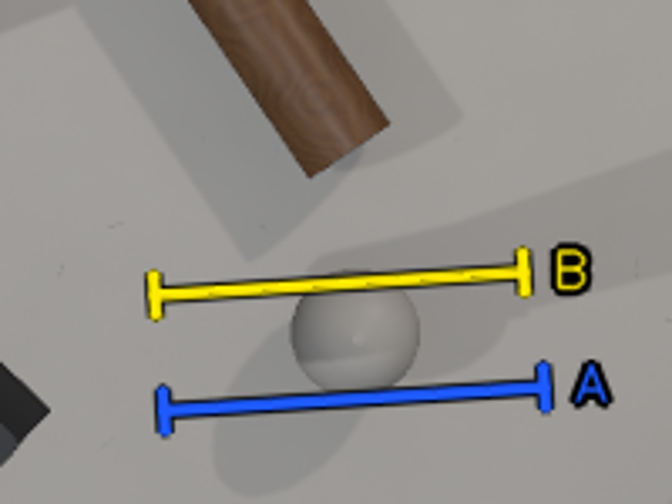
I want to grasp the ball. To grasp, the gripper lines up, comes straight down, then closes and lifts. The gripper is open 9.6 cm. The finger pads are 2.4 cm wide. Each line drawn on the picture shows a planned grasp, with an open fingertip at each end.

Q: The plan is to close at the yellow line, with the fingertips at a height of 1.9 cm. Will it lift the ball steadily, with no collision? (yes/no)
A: yes
